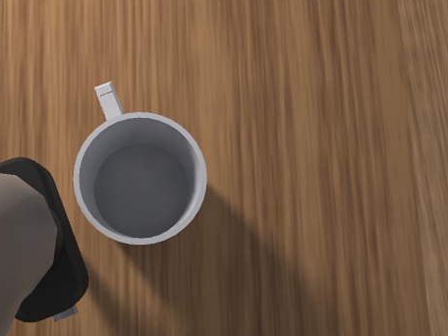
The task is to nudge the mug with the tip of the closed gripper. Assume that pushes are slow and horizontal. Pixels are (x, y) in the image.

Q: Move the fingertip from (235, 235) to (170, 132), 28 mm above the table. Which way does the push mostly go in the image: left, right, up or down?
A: up

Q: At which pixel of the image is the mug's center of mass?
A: (138, 178)

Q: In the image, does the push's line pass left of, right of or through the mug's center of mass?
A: Right of it

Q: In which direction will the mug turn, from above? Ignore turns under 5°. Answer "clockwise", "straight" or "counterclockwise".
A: counterclockwise
